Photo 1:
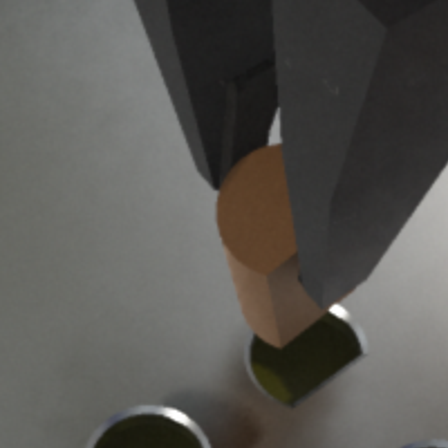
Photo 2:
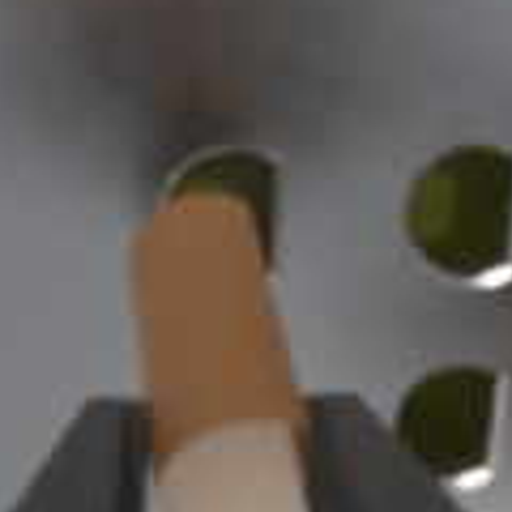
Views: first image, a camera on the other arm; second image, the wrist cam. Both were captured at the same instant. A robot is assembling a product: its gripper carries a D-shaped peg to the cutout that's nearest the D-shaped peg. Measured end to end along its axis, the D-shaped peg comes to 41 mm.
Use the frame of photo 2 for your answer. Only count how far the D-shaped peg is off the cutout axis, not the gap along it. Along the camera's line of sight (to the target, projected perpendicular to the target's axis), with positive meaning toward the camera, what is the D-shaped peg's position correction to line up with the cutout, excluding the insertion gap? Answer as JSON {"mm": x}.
{"mm": -1}
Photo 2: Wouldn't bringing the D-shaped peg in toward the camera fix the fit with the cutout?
No
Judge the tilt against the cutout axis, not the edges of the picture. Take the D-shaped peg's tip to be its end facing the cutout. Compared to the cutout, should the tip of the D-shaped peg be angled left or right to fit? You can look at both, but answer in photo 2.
Right.
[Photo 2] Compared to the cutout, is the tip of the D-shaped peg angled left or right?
Left.
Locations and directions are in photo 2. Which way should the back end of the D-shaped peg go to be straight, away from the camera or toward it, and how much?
Toward the camera, 13.0 degrees.
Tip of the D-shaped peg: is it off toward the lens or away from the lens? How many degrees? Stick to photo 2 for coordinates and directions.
Toward the lens, 13.0°
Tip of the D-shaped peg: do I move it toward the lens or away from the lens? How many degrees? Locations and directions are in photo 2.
Away from the lens, 13.0°
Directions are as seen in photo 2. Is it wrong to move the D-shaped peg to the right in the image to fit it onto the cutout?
No
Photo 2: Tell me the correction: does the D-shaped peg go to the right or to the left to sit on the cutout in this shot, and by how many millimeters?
To the right, 5 millimeters
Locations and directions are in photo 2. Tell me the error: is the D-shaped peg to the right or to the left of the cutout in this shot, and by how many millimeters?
To the left, 5 millimeters
